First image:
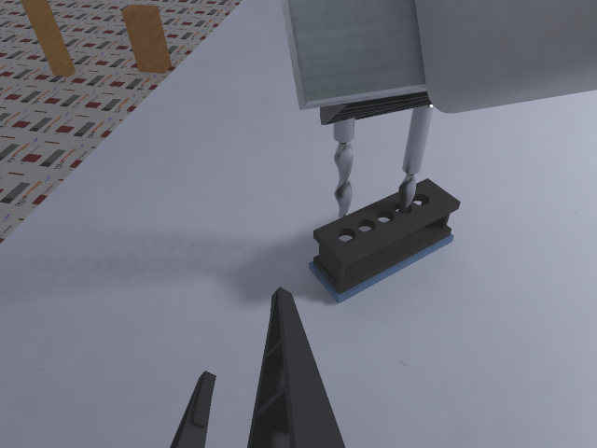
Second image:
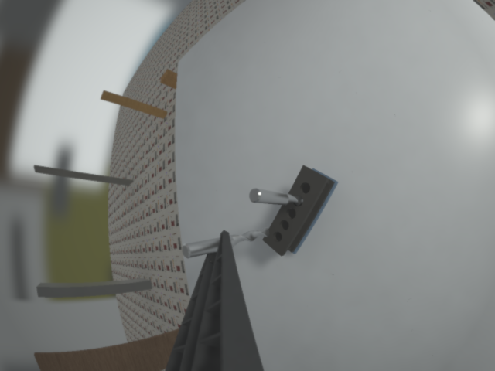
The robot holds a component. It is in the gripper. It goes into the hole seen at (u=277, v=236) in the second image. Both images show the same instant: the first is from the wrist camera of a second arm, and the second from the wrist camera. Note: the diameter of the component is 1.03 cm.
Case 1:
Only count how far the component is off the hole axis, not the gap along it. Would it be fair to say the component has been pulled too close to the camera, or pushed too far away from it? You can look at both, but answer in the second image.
pushed

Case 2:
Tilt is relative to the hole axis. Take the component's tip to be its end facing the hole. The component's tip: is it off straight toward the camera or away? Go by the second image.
Toward, by 1.6°.

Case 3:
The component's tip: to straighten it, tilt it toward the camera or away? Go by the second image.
Away, by 1.6°.

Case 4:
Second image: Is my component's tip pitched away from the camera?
No.

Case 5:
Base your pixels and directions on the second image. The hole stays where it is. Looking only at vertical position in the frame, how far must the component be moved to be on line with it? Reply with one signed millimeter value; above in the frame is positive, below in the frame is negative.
-6.8 mm

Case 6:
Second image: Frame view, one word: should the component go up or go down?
down

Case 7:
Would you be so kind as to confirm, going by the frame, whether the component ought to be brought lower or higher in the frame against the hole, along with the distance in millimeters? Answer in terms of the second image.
Lower, 6.8 mm

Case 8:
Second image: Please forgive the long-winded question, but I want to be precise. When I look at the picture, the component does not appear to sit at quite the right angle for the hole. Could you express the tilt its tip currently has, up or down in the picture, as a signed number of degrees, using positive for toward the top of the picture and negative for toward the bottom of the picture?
+4.6°

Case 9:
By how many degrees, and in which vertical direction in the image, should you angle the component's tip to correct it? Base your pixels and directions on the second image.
4.6° down

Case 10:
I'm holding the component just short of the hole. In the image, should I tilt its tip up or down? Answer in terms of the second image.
Down
